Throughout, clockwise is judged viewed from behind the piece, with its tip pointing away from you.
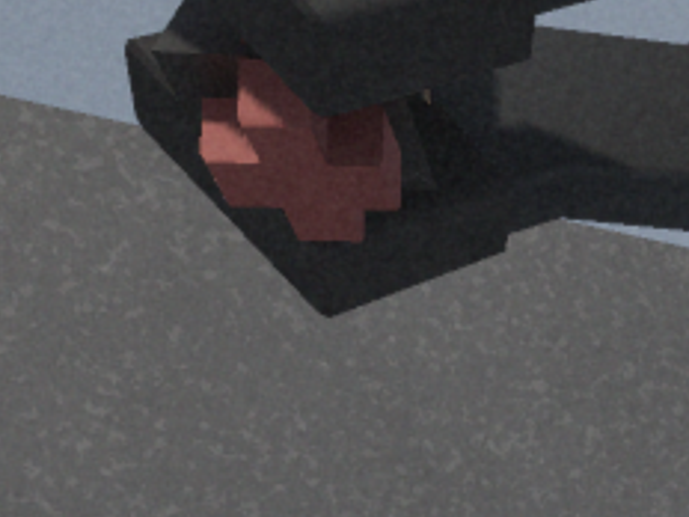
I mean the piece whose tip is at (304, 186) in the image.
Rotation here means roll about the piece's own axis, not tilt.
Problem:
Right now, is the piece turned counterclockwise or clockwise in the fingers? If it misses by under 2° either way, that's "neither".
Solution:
clockwise
